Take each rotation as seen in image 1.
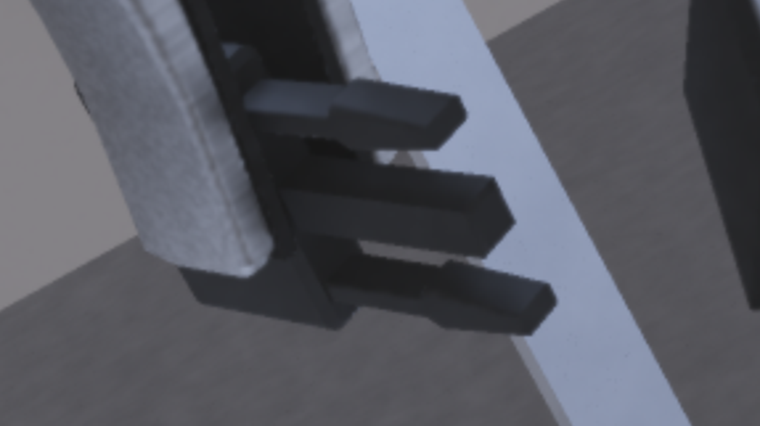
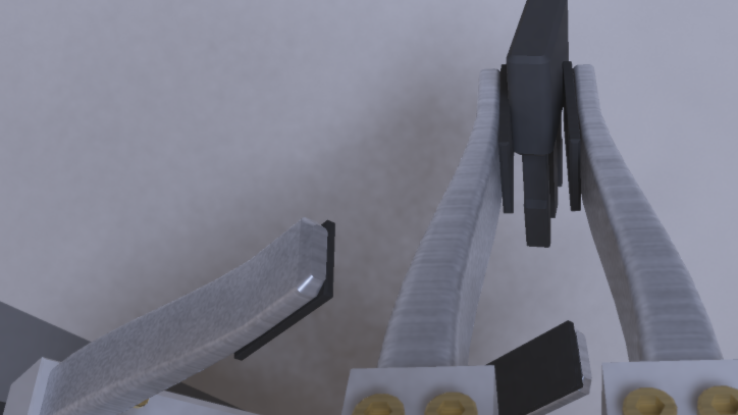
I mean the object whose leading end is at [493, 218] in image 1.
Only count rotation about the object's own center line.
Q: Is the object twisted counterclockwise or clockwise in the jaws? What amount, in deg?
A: counterclockwise, 9 deg

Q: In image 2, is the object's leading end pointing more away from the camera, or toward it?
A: away

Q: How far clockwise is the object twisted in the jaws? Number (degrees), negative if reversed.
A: -9
